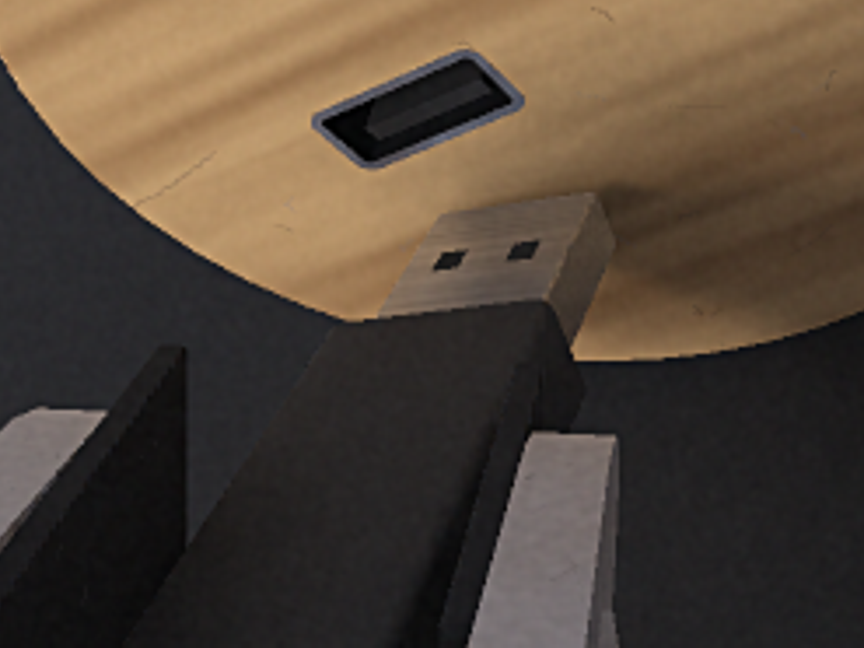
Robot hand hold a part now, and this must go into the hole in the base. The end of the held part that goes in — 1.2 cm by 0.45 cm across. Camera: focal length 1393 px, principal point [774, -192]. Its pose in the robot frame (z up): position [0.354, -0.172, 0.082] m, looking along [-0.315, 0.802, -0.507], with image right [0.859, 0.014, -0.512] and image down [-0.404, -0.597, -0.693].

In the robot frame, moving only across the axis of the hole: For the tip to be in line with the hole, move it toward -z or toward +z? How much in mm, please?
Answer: +z, 12.0 mm

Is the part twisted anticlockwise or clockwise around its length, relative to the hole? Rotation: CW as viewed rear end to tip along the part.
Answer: Clockwise

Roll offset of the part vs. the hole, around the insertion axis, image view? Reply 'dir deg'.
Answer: cw 13

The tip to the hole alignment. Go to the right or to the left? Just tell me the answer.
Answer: Left

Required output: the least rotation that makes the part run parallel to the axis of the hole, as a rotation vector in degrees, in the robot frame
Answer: [18, 0, 0]

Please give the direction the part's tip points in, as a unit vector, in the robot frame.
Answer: [0.01, 0.95, -0.31]

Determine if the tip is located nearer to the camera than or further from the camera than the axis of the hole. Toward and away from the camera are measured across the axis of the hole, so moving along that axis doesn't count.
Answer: Further

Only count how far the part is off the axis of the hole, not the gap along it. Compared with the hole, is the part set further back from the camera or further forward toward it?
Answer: Further back

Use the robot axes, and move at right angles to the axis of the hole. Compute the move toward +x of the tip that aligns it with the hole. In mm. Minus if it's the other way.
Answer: -0.3

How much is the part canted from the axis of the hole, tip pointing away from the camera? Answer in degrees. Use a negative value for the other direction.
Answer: +12

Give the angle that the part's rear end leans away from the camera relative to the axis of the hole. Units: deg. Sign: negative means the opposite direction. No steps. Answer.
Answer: -12

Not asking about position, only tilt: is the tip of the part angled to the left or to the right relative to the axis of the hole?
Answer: Right

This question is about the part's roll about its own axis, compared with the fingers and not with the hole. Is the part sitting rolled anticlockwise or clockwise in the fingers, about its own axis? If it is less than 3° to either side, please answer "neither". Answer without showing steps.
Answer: Anticlockwise
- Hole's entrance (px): [416, 111]
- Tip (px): [527, 228]
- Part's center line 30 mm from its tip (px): [319, 620]
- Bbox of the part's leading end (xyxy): [438, 189, 618, 264]
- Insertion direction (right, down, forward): [0.01, -0.60, 0.80]
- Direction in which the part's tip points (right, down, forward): [0.18, -0.36, 0.92]
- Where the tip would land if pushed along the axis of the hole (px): [531, 211]
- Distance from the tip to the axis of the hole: 12.0 mm
